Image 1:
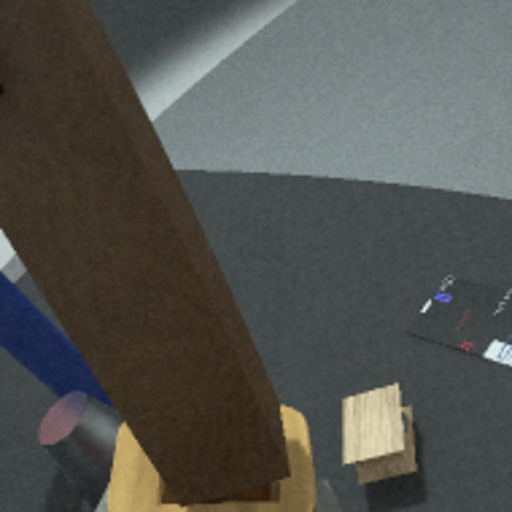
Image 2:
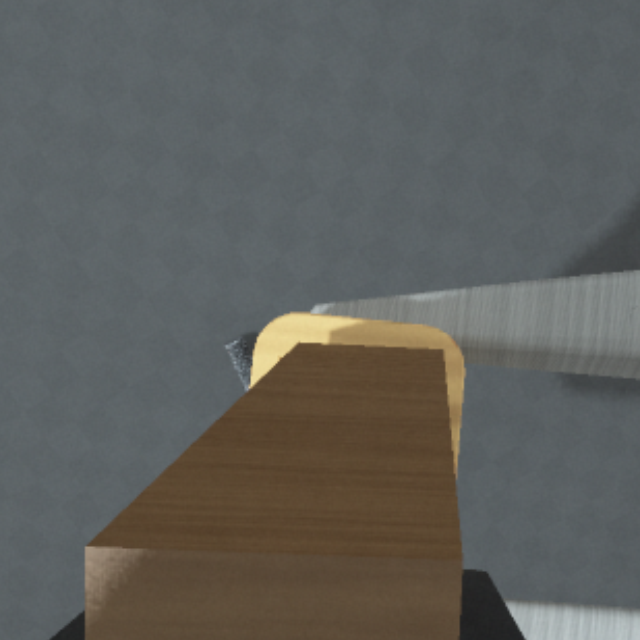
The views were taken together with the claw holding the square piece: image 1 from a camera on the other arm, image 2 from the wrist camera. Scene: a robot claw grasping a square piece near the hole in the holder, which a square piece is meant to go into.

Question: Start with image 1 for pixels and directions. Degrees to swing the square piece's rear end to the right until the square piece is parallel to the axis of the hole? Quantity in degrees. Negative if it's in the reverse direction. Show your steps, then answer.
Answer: Tip at (232, 451)
50 mm back along its center line: (105, 215)
If it were straight, that would be at (214, 195)
The difference has a component of 112.4 px to the left
At about 7.23 px/mm, that's 112.4 / 7.23 = 15.5 mm
Its rear end leans asin(15.5 / 50) = 18° that way, so its tip points to the right
So: 18
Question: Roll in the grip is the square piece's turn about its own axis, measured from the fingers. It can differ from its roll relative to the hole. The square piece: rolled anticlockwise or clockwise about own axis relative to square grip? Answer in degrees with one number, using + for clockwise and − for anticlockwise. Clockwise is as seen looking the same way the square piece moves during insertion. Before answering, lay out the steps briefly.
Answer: Across its tip, its midline runs from (181, 467) to (284, 435)
Square in the fingers, that would run from (181, 465) to (285, 437)
So it's rolled about 3° anticlockwise
So: -3
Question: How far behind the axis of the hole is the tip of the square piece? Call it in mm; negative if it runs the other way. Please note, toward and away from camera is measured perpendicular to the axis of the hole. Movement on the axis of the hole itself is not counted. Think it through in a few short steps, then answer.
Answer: Tip at (232, 451), hole at (219, 458)
Gap along the axis ≈ 4.2 mm
Pushed straight in, it lands at (233, 467)
Its miss has a component of 10.0 px toward the viewer
Scale that way ≈ 3.87 px/mm
Offset = 10.0 / 3.87 = 2.6 mm
So: -2.6
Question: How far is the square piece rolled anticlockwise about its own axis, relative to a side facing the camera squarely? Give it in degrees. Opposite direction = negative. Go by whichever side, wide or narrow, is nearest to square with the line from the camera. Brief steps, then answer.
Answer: Across its tip, its midline runs from (181, 467) to (284, 435)
Square to the camera, that would run from (183, 477) to (280, 426)
So it's rolled about 16° clockwise
So: -16
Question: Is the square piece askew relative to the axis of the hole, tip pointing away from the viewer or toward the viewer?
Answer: toward
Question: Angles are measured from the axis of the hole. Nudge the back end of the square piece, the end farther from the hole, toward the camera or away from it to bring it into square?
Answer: Toward the camera
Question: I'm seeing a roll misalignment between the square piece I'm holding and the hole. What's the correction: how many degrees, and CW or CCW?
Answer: 3° CW
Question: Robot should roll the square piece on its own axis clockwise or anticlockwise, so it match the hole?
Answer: clockwise
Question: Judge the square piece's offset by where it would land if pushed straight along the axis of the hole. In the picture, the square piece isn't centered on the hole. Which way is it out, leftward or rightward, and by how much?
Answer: Rightward, 2.6 mm
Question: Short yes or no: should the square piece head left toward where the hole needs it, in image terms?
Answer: Yes
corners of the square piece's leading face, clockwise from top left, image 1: (182, 431), (278, 400), (291, 476), (181, 507)
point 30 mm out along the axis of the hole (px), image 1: (208, 330)
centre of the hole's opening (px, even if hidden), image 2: (349, 438)
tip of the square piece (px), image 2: (368, 417)
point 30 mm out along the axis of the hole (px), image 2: (349, 405)
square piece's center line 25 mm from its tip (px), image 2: (358, 450)
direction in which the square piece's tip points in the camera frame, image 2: [-0.06, -0.16, 0.98]
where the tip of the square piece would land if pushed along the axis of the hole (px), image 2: (368, 421)
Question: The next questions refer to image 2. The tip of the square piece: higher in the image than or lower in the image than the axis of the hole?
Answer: higher
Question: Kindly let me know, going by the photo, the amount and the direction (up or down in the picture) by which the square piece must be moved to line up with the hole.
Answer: Down, 2.5 mm
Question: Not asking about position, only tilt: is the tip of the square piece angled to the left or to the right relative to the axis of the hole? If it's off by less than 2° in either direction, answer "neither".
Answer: right
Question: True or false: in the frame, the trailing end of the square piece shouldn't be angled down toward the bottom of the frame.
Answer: True
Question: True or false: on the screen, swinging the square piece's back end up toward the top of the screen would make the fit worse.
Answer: False
